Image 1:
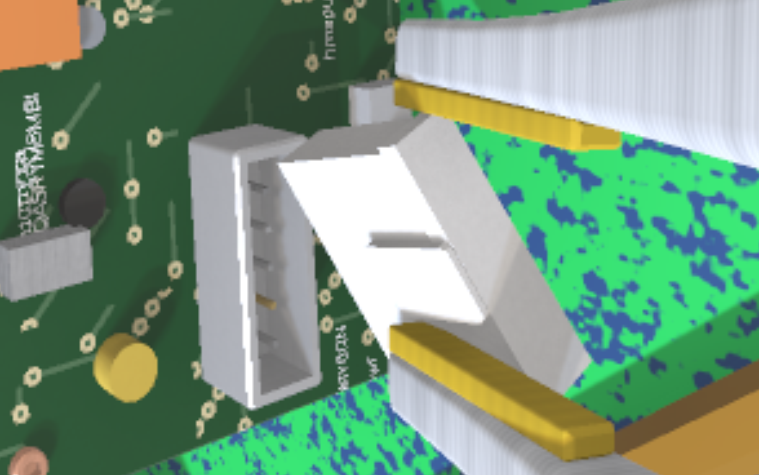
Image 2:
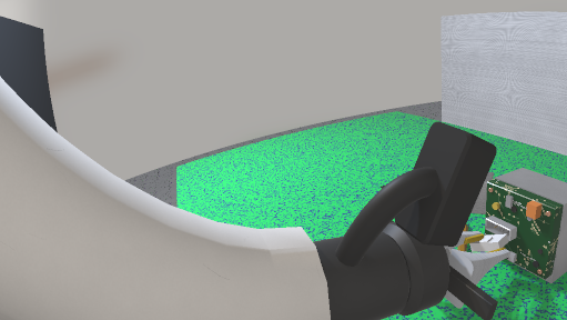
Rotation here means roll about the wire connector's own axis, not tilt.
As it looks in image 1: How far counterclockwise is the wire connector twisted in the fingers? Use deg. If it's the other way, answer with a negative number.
27

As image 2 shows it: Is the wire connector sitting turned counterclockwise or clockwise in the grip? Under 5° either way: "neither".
counterclockwise

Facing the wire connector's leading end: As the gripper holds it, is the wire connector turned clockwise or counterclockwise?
clockwise
